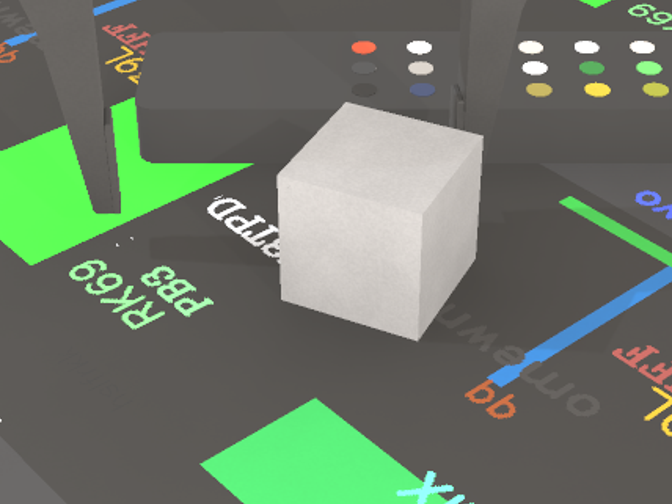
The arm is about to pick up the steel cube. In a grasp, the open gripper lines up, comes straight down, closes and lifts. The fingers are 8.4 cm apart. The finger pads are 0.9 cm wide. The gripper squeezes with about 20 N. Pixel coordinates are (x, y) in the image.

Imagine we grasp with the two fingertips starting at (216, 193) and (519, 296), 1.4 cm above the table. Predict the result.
It's held firmly, and lifts cleanly.
